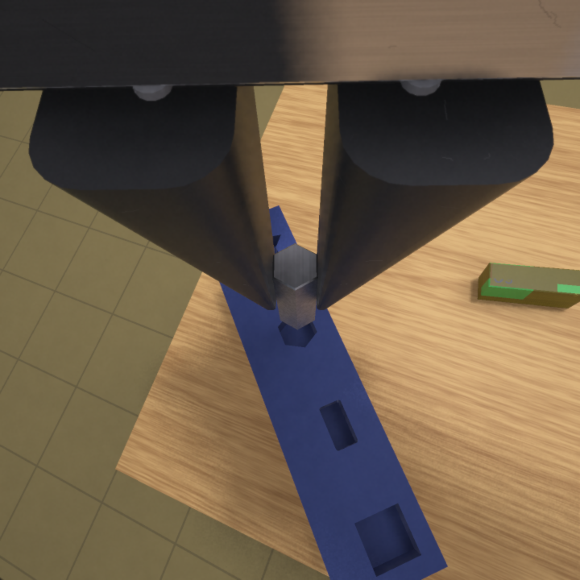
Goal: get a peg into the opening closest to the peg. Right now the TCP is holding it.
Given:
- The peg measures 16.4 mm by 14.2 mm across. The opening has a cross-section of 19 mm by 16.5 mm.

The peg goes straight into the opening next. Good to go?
Not yet. Twist the peg 22 degrees counterclockwise, as seen from its rear end. Then push it straight in.
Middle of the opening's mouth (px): (297, 329)
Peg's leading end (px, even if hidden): (297, 311)
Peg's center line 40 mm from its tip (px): (295, 272)
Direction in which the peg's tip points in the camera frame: [0.03, 0.36, 0.93]
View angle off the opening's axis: 16 degrees
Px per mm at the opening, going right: 2.1
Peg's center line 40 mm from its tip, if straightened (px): (295, 272)
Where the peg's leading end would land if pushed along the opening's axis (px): (298, 329)
